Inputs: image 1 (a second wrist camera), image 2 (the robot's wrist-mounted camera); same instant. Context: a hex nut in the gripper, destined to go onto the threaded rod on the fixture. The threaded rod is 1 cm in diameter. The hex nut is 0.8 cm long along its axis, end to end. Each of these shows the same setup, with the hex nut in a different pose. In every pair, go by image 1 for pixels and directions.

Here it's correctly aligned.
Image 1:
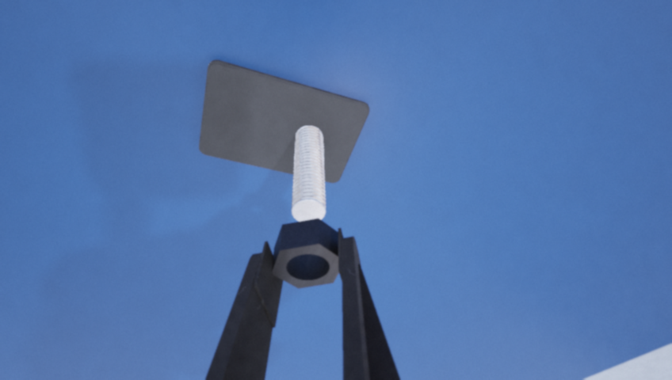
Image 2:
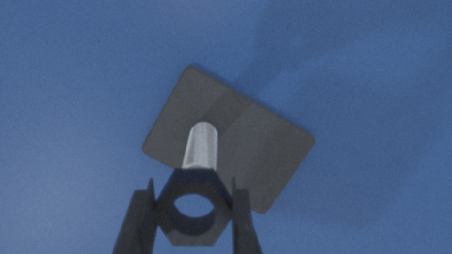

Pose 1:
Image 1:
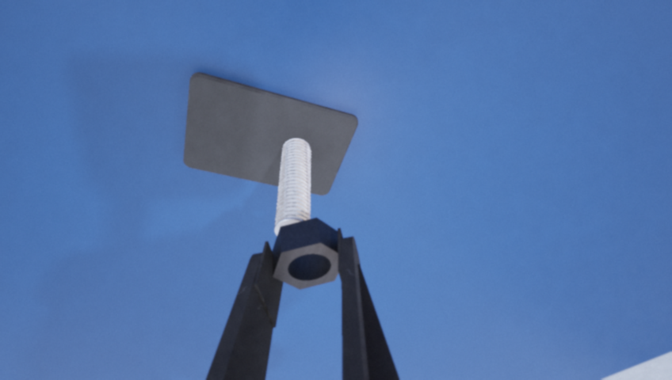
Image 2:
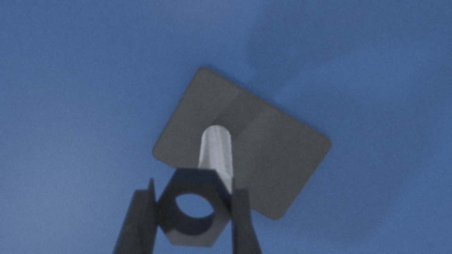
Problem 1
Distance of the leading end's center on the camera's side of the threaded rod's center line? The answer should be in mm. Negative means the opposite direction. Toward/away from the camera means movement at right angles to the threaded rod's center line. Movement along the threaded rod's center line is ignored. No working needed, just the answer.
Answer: 1.8
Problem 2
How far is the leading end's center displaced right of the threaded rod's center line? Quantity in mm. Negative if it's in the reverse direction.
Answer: 3.9
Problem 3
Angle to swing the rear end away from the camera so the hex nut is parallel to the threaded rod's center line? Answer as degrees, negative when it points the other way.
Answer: 1
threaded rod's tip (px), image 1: x=292, y=231

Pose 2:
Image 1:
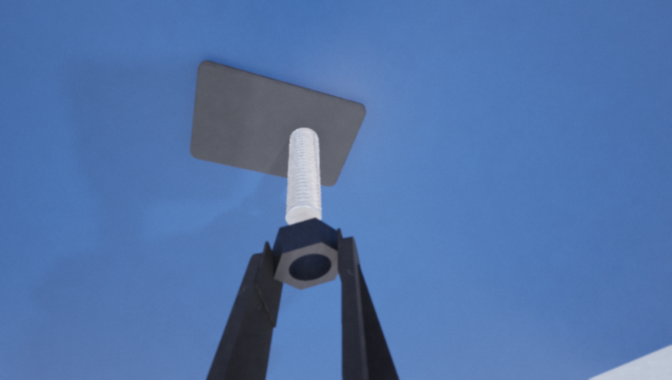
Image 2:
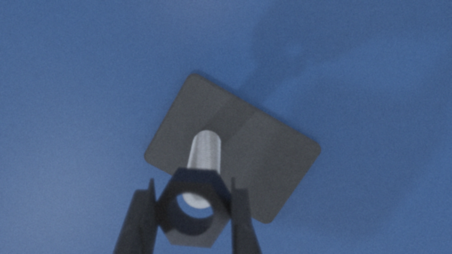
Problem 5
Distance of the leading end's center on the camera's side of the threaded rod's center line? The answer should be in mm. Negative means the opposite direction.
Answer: -1.7
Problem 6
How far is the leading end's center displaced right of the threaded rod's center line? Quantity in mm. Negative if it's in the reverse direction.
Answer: 0.5
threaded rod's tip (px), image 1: x=303, y=218

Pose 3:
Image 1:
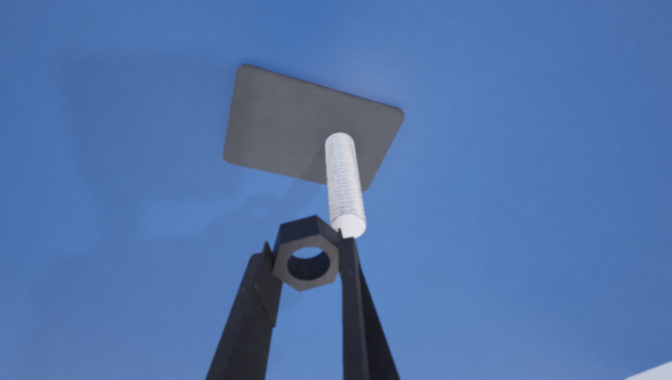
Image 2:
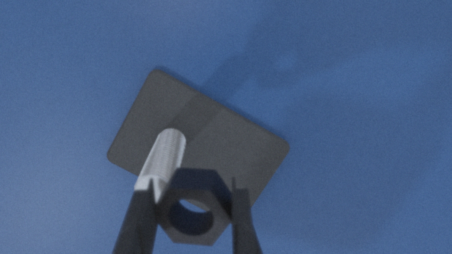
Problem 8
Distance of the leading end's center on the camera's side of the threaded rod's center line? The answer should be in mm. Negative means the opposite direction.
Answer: -2.6
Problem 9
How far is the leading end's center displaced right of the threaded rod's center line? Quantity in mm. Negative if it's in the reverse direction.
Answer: -11.0
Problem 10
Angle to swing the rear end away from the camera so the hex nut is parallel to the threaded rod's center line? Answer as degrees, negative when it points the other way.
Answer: 12
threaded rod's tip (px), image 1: x=347, y=228

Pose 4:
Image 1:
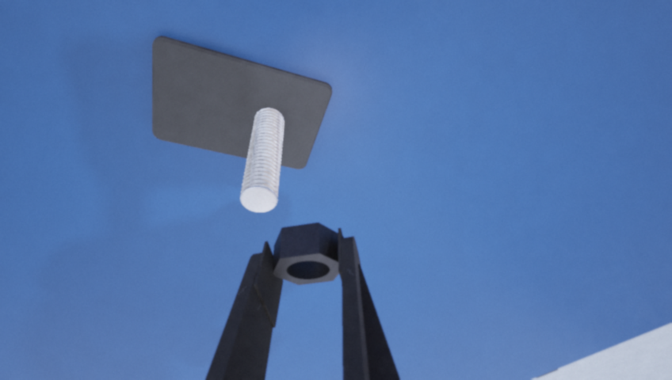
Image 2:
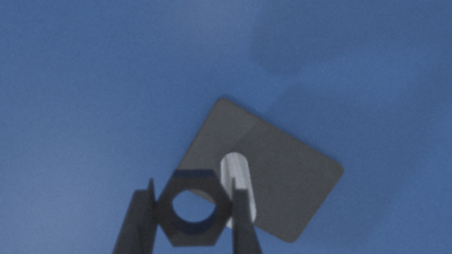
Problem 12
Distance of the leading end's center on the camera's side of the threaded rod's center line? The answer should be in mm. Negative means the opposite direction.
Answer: -4.2
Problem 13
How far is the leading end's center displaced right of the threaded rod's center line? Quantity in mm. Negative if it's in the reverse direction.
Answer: 13.4
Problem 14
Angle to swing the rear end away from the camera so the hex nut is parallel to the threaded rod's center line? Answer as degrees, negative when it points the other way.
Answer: -9
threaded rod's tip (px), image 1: x=258, y=200

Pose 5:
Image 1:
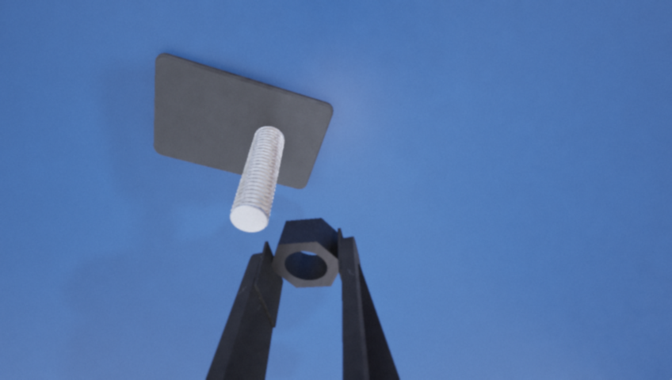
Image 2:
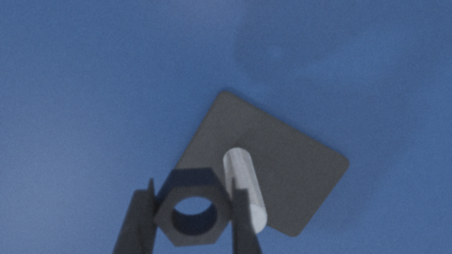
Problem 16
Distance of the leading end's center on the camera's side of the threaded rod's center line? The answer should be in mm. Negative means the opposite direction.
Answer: -2.3
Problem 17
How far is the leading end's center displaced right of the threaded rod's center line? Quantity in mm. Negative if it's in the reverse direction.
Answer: 16.6
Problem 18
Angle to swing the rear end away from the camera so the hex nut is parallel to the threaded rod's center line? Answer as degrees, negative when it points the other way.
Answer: 1
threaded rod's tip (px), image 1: x=249, y=219
